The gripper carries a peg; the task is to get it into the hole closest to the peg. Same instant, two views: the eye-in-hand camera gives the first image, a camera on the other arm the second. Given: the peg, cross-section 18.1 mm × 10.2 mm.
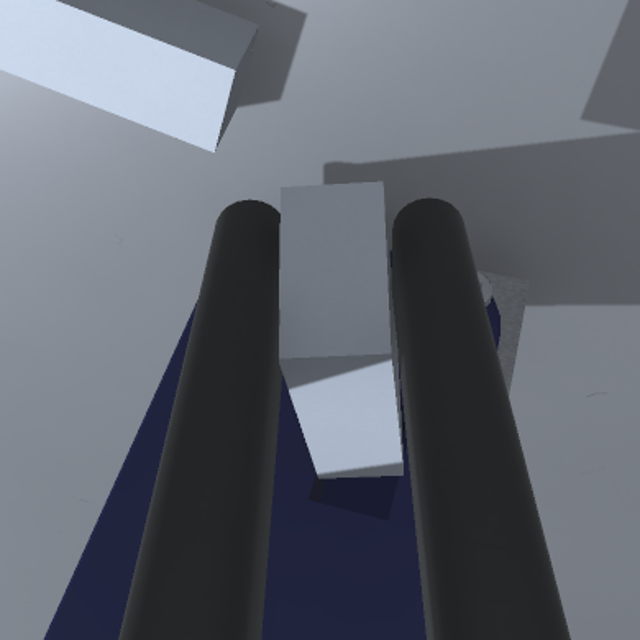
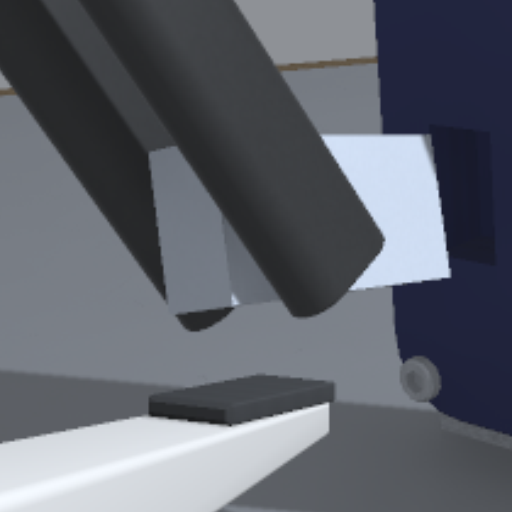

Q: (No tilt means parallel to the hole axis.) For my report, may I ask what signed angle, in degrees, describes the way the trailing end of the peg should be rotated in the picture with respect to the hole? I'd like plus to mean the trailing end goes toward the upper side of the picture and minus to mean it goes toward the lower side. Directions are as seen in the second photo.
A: -10°
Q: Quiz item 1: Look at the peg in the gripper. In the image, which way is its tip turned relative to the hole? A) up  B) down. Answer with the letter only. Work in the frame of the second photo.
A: B
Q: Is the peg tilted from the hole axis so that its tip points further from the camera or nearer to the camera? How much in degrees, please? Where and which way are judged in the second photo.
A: 6 deg further
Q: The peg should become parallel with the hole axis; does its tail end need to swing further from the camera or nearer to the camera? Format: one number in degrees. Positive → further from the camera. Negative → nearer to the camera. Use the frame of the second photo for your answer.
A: 6
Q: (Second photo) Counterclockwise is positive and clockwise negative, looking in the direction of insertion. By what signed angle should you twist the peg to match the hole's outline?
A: -16°
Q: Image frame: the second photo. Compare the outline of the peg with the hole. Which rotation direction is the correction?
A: Clockwise
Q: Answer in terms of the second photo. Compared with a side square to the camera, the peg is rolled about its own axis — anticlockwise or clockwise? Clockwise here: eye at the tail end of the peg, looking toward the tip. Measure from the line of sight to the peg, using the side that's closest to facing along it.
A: anticlockwise
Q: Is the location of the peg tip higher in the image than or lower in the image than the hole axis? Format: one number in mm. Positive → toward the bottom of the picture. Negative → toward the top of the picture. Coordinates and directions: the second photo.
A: -0.4
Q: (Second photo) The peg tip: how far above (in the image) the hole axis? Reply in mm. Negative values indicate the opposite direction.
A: 0.4
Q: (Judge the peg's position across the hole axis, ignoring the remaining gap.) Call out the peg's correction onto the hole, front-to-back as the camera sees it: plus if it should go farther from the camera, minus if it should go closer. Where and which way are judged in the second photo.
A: +1.0 mm
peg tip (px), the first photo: (359, 403)
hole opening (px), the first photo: (365, 446)
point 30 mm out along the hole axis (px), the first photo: (368, 312)
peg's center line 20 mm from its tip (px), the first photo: (347, 339)
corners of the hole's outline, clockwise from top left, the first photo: (345, 379), (419, 396), (387, 520), (308, 499)
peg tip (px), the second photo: (409, 211)
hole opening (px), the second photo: (462, 194)
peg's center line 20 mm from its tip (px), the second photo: (301, 219)
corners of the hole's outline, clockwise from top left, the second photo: (428, 124), (490, 132), (496, 266), (435, 254)
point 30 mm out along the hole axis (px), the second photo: (303, 254)
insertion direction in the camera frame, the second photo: [0.64, -0.23, 0.73]
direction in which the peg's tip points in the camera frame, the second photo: [0.62, -0.04, 0.78]
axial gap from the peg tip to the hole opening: 11.6 mm
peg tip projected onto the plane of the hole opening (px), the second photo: (466, 190)
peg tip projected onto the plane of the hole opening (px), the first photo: (358, 449)
